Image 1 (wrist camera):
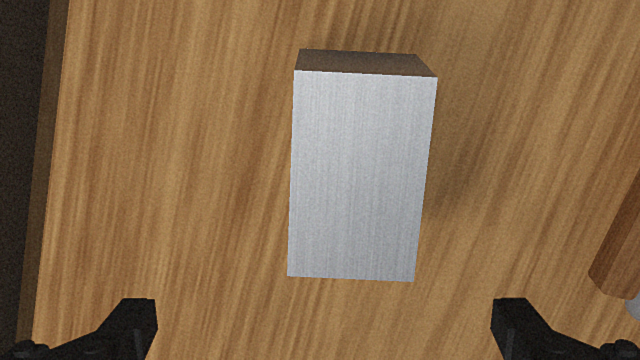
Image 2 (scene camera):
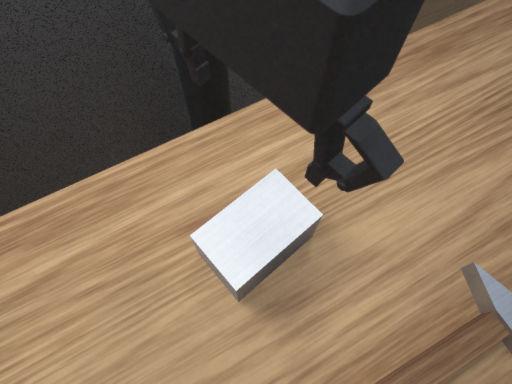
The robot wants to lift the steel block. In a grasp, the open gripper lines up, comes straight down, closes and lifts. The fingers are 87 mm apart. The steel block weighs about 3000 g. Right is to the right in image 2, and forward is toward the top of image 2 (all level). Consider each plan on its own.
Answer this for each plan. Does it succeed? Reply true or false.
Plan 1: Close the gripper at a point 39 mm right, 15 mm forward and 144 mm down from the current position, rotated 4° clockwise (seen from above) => false
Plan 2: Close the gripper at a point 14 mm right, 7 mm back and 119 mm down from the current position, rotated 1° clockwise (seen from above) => false
